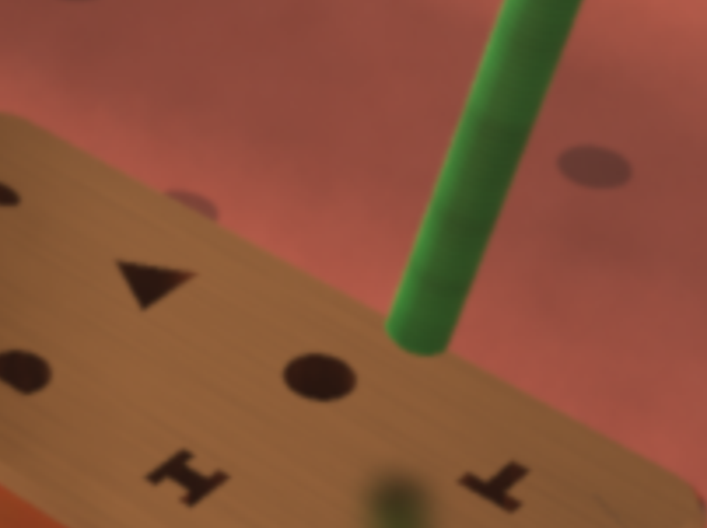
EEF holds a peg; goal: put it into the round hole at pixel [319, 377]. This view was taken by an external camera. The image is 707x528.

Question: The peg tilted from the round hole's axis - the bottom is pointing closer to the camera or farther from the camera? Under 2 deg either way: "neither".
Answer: neither
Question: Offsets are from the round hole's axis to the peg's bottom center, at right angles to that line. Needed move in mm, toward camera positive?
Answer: -3 mm
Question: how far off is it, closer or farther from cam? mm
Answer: closer, 3 mm
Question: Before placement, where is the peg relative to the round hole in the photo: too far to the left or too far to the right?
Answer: It's too far to the right.
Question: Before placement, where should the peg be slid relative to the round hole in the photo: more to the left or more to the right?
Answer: It should be slid more to the left.
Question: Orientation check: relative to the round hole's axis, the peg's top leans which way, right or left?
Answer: right
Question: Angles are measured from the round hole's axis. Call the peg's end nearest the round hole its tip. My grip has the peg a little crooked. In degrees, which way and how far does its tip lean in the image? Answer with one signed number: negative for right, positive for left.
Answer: 10°
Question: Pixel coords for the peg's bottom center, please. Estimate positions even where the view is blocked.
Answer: [415, 339]
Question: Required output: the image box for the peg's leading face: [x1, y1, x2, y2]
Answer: [391, 321, 440, 356]
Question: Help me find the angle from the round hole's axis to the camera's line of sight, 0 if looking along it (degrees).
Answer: 51 deg
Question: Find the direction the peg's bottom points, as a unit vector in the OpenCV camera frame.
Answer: [-0.21, 0.79, 0.57]
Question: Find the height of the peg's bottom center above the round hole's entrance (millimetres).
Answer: 7 mm
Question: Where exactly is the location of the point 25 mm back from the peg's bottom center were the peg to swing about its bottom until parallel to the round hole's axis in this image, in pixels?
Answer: [457, 38]
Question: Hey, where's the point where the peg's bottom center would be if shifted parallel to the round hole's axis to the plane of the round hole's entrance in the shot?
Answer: [405, 414]
